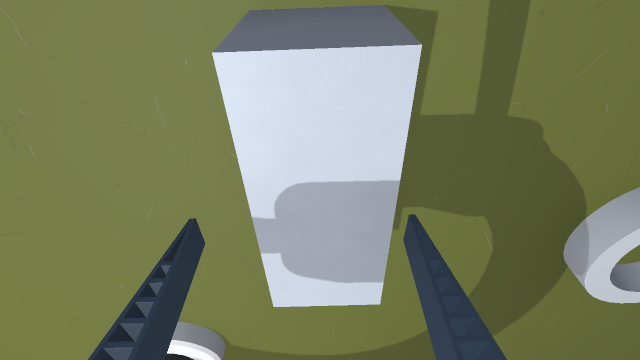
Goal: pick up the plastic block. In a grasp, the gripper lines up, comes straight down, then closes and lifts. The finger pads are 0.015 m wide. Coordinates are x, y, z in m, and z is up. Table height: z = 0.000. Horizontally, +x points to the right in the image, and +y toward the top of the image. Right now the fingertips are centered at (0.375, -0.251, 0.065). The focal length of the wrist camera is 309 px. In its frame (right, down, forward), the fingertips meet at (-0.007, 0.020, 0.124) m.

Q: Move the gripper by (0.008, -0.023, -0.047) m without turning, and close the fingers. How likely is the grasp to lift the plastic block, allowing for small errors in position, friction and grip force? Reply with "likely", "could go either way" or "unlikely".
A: likely

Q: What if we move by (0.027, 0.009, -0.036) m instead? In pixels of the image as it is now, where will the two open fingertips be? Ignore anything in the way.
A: (275, 160) and (449, 157)

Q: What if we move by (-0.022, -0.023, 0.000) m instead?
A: (163, 266) and (347, 263)

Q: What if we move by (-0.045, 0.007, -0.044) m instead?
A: (131, 155) and (296, 151)

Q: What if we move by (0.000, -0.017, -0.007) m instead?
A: (214, 244) and (395, 241)

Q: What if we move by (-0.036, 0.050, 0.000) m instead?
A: (42, 119) and (315, 113)

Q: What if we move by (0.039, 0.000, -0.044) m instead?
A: (302, 166) and (462, 163)

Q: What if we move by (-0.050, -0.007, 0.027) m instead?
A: (36, 305) and (275, 301)
